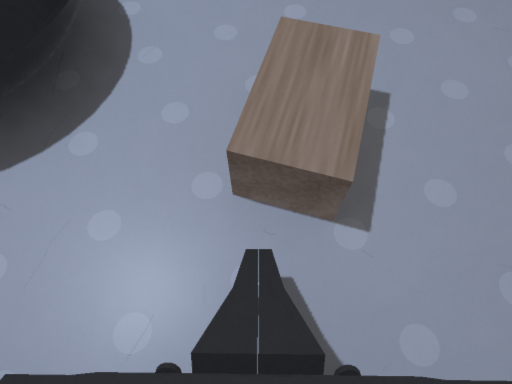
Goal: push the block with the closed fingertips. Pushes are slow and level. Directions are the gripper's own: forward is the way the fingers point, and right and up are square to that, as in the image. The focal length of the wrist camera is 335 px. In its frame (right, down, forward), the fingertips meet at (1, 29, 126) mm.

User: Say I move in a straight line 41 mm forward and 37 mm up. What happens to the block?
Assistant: It slides, and turns clockwise by about 15° (seen from above).

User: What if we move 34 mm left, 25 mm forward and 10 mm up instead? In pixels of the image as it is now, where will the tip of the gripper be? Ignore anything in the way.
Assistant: (180, 217)

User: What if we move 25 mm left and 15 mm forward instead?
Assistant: (198, 248)
